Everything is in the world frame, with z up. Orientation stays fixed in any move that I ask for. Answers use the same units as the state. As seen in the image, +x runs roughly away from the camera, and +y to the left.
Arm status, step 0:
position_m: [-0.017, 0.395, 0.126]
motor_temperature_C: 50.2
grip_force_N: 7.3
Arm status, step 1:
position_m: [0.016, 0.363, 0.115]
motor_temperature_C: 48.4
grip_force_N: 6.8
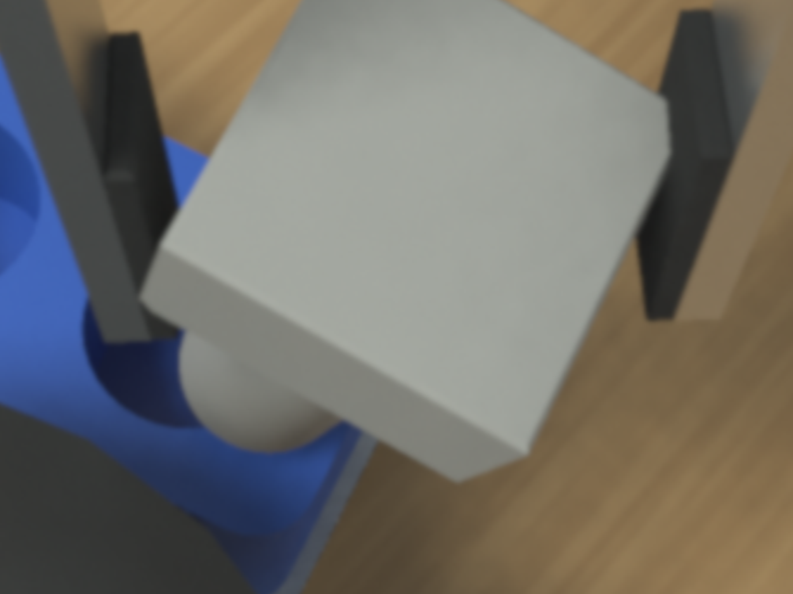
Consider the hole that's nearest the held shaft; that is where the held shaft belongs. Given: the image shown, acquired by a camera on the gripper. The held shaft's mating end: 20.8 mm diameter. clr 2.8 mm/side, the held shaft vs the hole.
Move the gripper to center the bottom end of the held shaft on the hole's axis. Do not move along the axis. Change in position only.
[0.007, 0.010, 0.000]
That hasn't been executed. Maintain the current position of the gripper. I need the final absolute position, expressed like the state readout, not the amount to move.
[0.016, 0.363, 0.115]
